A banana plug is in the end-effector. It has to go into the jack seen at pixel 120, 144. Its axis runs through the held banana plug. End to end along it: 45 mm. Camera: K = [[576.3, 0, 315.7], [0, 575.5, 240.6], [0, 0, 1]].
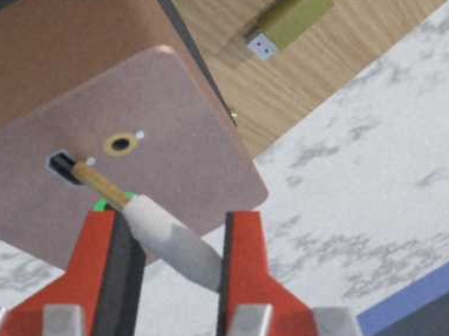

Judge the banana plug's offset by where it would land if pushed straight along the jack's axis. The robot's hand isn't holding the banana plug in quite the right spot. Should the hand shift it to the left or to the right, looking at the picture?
It should shift it to the right.

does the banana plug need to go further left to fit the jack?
no

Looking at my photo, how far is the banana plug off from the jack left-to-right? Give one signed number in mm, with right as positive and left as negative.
-11 mm

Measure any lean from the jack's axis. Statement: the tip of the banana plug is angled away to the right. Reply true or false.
false

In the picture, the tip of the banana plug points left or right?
left

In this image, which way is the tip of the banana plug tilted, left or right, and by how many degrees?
Left, 27 degrees

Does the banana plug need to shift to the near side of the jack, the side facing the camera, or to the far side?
near

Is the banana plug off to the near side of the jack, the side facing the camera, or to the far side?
far

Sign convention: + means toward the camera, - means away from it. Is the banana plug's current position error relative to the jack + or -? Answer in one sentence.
The error is -.
